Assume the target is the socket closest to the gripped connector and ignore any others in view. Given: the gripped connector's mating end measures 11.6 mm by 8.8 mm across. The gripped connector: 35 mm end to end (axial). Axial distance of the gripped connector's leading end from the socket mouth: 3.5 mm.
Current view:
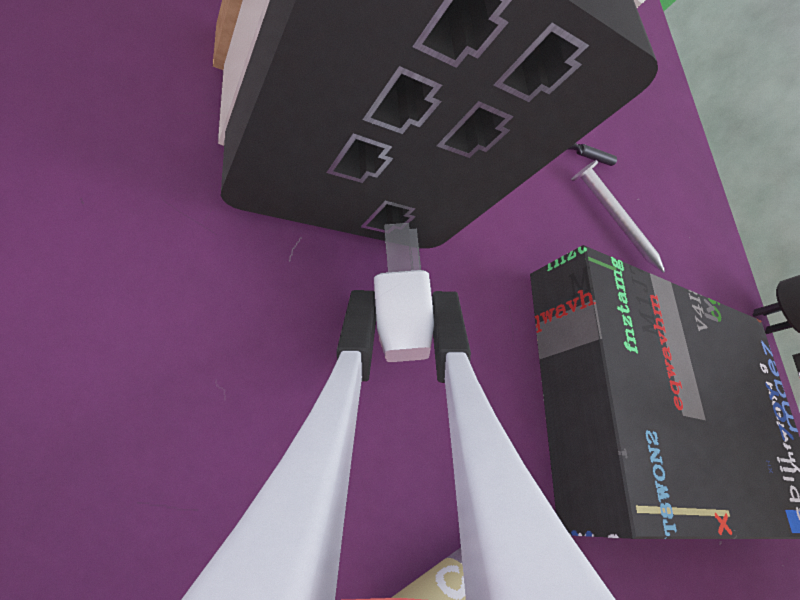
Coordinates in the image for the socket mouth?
(387, 218)

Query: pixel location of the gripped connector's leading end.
(396, 233)

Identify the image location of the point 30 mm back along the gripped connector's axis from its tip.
(406, 336)

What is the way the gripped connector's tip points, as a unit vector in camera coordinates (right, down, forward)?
[-0.08, -0.93, 0.36]

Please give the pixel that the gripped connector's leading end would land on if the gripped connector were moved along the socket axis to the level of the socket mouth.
(395, 223)

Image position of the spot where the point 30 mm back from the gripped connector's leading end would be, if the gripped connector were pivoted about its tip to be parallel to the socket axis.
(406, 336)

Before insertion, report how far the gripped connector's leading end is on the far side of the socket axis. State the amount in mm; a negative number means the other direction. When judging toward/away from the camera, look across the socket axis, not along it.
+3.1

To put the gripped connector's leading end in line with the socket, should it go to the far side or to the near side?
near side

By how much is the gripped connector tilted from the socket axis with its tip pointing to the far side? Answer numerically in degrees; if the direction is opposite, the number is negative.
0.0

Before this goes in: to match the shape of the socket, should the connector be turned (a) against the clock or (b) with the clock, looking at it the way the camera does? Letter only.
b

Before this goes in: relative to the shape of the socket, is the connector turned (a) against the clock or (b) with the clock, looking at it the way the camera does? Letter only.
a
